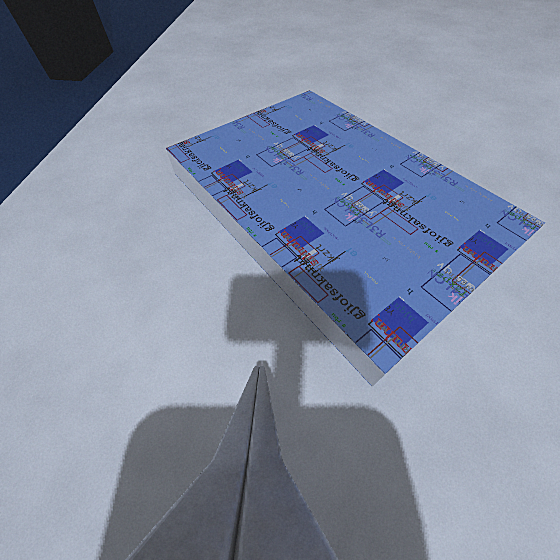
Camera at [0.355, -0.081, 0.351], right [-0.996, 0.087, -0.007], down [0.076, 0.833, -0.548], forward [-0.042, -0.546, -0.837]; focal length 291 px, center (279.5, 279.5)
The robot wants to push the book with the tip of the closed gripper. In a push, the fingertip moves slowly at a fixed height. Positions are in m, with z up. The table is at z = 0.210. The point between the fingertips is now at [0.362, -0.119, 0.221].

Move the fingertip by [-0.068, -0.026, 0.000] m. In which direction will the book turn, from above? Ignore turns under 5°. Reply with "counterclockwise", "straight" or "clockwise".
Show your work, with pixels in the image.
The push goes from [259, 369] to [391, 305].
In the image, it goes mostly right.
The center of mass is at [331, 195].
The push's line passes below the center of mass.
Pushing right, below the center of mass, turns it counterclockwise.
Answer: counterclockwise

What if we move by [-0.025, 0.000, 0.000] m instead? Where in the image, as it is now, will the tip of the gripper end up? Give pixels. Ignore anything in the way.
[314, 364]

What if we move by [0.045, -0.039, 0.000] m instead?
[167, 300]
